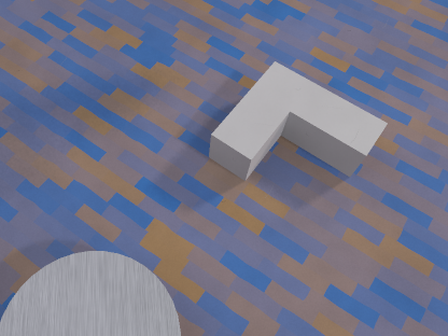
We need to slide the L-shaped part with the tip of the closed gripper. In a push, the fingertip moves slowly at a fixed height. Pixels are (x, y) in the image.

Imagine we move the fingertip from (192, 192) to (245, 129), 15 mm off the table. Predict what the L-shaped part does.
It slides, and turns clockwise by about 15° (seen from above).
